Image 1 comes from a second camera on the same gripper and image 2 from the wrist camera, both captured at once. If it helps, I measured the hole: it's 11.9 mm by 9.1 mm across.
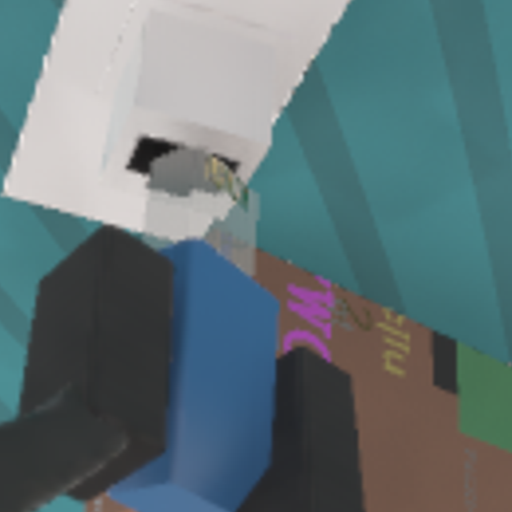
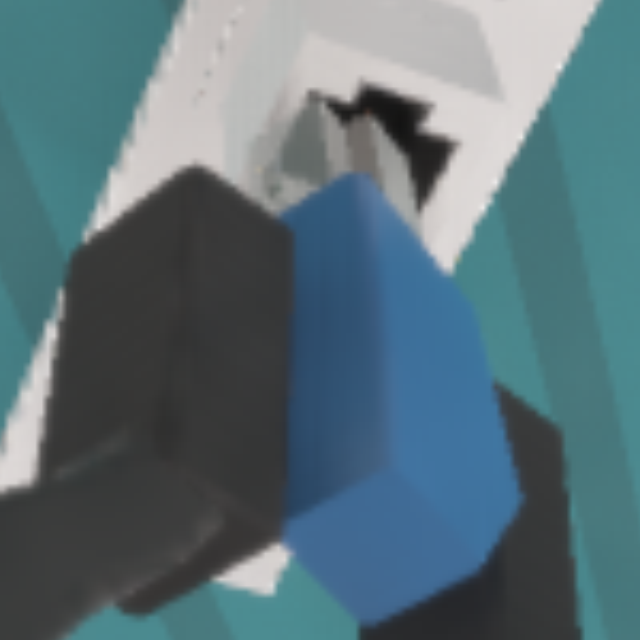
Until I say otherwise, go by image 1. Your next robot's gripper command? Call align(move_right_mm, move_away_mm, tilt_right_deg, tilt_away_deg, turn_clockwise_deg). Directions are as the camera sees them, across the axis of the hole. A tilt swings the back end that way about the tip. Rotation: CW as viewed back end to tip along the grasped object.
align(-3.1, 0.7, 0, 0, -32)
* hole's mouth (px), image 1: (181, 165)
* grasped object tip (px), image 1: (206, 176)
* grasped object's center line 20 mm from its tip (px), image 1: (190, 323)
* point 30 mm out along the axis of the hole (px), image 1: (153, 392)
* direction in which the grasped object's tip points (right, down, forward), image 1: [0.09, -0.81, 0.58]
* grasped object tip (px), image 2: (325, 172)
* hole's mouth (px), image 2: (365, 156)
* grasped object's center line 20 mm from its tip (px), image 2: (348, 330)
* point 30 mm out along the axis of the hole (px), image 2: (411, 404)
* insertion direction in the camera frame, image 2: [-0.07, -0.52, 0.85]
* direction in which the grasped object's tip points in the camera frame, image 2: [-0.07, -0.52, 0.85]
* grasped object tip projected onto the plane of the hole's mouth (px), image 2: (324, 160)
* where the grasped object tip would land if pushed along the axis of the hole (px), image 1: (207, 164)
